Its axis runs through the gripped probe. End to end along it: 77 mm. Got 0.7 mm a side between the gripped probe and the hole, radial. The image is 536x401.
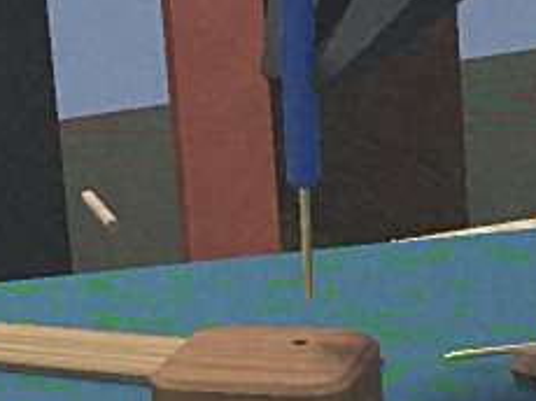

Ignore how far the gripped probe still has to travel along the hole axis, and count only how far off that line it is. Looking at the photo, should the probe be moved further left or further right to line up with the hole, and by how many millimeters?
Further left, 2.5 mm
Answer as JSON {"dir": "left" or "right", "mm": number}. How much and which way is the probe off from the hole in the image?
{"dir": "right", "mm": 2.5}
